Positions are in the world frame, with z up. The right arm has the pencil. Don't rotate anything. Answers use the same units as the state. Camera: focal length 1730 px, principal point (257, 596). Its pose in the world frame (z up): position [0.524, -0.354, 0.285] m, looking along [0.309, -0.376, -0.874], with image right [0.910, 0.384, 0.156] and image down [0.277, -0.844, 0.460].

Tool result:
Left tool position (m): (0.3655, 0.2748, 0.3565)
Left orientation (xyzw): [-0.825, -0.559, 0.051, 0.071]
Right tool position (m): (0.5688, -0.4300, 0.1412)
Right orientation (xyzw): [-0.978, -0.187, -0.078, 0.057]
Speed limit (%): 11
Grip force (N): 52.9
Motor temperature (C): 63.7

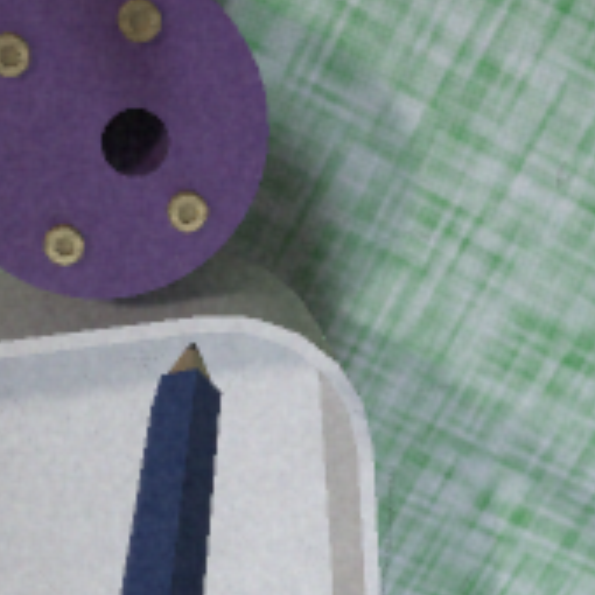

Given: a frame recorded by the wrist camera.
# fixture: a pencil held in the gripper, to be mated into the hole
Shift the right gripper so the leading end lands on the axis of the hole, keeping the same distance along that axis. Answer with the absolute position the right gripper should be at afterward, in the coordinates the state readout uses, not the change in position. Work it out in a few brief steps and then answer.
Now at (0.5688, -0.4300, 0.1412)
Move by (-0.0127, 0.0180, 0.0000)
x: 0.5688 - 0.0127 = 0.5561
y: -0.4300 + 0.0180 = -0.4120
z: 0.1412 + 0.0000 = 0.1412
So: (0.5561, -0.4120, 0.1412)
